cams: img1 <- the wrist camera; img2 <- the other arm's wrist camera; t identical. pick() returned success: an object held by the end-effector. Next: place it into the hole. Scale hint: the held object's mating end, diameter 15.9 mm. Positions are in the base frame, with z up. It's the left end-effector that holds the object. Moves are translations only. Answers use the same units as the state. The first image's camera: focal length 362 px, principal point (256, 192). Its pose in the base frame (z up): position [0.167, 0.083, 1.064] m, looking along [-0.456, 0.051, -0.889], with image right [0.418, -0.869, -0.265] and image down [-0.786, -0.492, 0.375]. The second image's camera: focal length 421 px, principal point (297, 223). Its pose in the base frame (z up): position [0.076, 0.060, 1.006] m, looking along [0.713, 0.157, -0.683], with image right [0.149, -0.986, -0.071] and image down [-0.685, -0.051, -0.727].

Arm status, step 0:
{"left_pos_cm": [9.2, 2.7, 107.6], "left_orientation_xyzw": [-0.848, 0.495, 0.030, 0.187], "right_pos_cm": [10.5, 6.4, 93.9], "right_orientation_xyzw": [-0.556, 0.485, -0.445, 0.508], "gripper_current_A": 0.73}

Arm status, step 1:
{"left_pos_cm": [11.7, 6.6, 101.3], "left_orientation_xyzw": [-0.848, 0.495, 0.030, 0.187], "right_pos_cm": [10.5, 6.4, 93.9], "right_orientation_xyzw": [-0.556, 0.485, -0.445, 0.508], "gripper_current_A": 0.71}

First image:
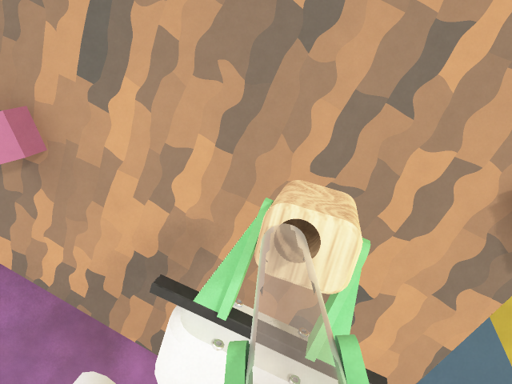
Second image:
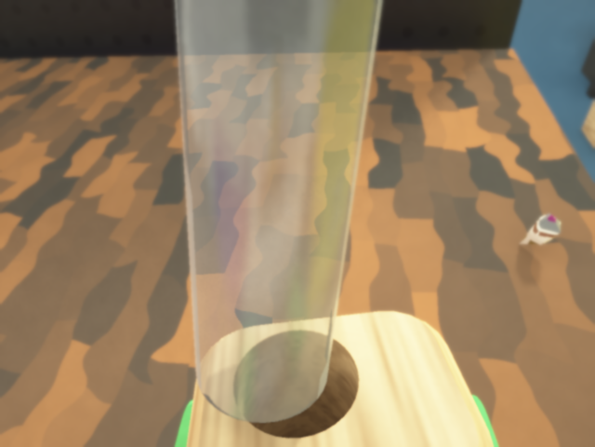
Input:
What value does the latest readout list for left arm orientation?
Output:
[-0.848, 0.495, 0.030, 0.187]

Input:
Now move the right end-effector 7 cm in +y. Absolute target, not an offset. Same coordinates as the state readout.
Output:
[10.5, 13.4, 93.9]
